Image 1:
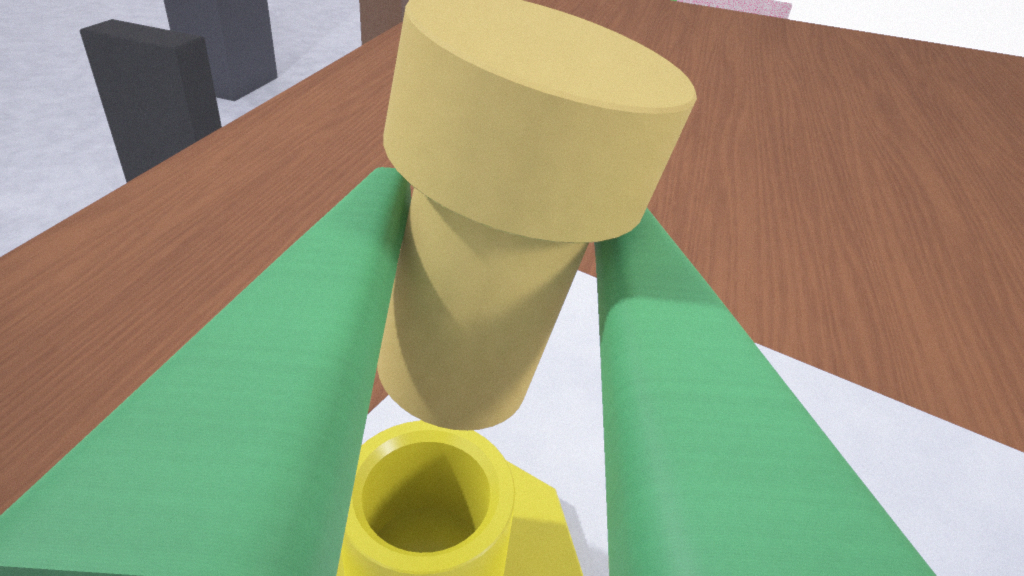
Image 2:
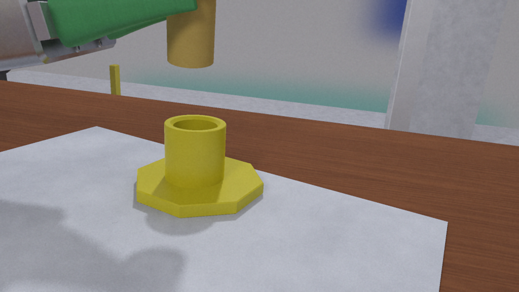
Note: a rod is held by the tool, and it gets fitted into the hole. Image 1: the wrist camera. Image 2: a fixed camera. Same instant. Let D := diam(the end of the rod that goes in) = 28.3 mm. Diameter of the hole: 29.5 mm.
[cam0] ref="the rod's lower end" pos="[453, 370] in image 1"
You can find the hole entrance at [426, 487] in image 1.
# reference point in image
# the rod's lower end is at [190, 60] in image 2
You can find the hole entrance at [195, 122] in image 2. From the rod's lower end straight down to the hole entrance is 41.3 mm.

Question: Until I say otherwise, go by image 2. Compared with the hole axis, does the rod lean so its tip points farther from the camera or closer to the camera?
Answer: farther
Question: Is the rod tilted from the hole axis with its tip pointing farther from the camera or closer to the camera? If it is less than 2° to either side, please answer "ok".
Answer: farther
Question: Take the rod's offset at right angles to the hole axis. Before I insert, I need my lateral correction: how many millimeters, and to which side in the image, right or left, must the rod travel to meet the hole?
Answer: 3.6 mm, right
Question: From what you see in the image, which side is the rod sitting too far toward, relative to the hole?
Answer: The left
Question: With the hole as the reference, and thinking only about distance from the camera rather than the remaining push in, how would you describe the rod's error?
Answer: Closer to the camera than the target
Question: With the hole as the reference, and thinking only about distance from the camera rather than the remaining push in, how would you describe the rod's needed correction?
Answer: Further from the camera
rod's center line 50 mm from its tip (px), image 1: [530, 123]
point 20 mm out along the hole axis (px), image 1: [427, 430]
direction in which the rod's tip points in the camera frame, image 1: [-0.27, 0.78, 0.57]
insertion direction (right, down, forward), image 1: [-0.08, 0.79, 0.61]
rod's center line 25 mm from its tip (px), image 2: [191, 19]
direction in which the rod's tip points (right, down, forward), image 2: [-0.10, 0.86, 0.50]
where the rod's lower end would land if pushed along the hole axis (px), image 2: [190, 124]
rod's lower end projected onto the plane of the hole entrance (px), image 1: [447, 500]
